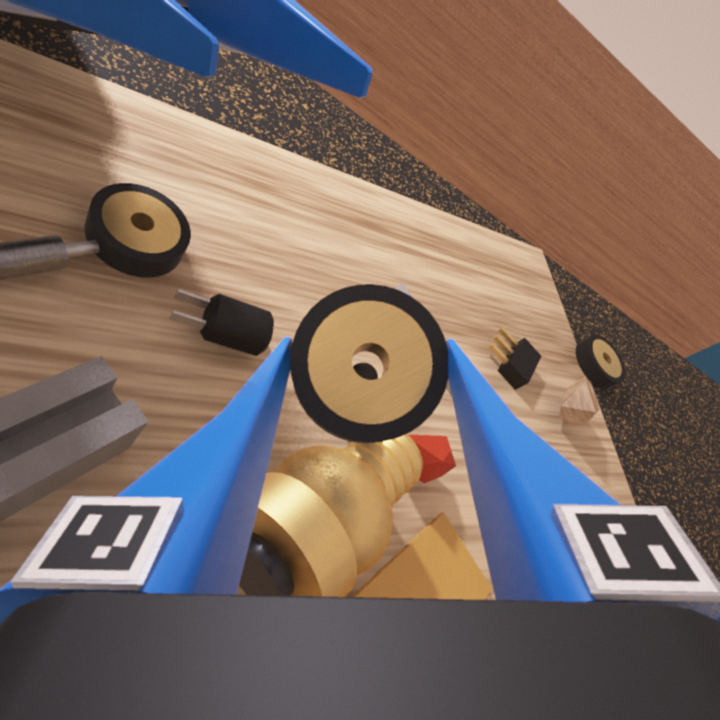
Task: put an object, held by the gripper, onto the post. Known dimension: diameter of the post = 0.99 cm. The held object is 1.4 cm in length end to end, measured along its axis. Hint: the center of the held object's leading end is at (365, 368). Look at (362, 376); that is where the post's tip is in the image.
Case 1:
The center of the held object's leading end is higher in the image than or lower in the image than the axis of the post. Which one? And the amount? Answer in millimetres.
2 mm higher

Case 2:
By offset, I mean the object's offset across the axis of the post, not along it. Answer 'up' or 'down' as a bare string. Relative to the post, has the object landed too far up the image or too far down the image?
up

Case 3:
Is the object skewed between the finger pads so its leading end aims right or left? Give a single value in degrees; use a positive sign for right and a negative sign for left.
-6
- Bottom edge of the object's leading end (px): (365, 443)
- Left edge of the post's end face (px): (352, 376)
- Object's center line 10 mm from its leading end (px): (369, 363)
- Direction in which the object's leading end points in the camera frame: [-0.10, 0.17, 0.98]
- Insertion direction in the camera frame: [0.01, 0.18, 0.98]

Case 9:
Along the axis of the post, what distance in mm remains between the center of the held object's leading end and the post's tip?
Can't tell exactly from nearly end-on: probably 0 to 7 mm. A side view would help.
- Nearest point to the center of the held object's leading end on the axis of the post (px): (362, 375)
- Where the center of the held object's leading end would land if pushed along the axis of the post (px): (365, 370)
